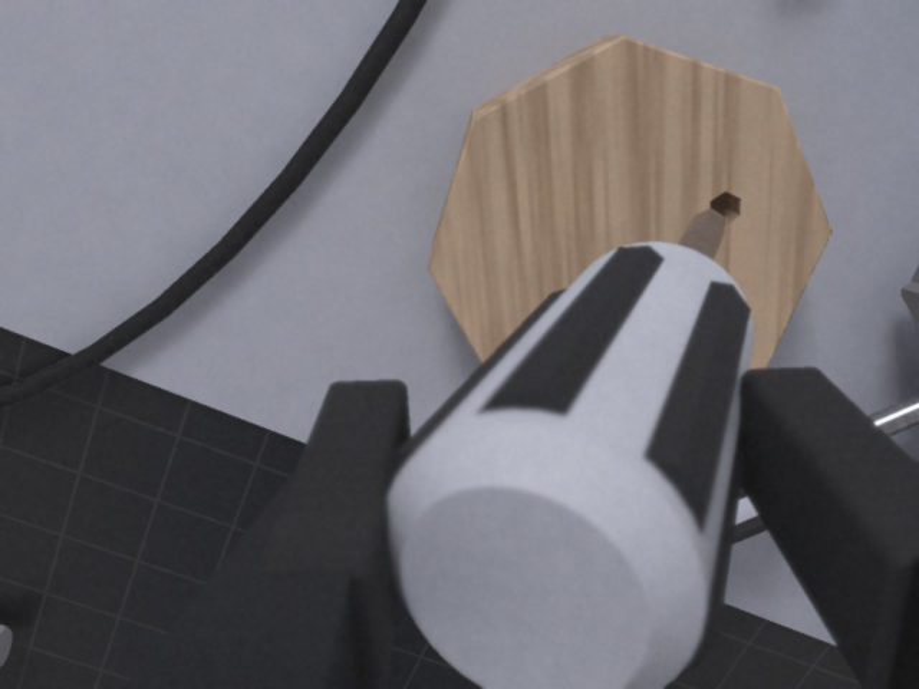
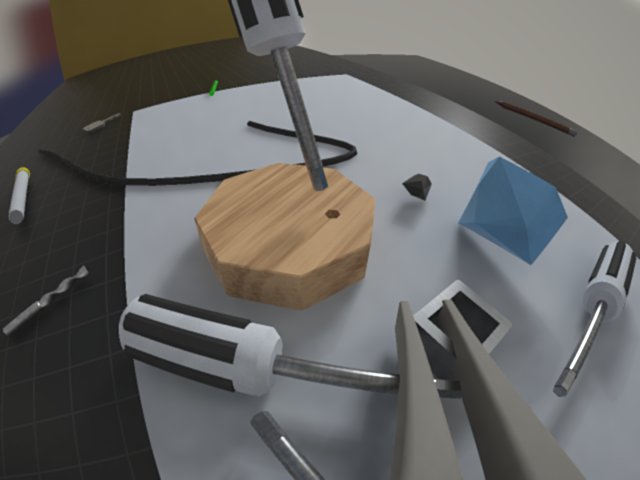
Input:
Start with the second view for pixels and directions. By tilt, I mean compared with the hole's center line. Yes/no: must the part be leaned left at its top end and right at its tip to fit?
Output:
no

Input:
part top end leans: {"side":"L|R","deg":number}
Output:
{"side":"L","deg":17}

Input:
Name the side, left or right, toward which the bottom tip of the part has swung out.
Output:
right

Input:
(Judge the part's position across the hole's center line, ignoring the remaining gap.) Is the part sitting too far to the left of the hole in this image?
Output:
Yes

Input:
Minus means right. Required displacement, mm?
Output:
-5.4 mm

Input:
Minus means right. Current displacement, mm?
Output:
5.4 mm

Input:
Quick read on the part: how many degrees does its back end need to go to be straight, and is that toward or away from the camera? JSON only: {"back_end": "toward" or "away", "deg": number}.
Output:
{"back_end": "toward", "deg": 13}

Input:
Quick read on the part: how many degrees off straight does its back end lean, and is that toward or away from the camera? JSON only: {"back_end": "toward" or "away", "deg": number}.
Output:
{"back_end": "away", "deg": 13}

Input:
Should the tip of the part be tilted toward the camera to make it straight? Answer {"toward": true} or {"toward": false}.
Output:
{"toward": false}

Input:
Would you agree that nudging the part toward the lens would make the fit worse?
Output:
No

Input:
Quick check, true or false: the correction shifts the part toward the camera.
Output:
True
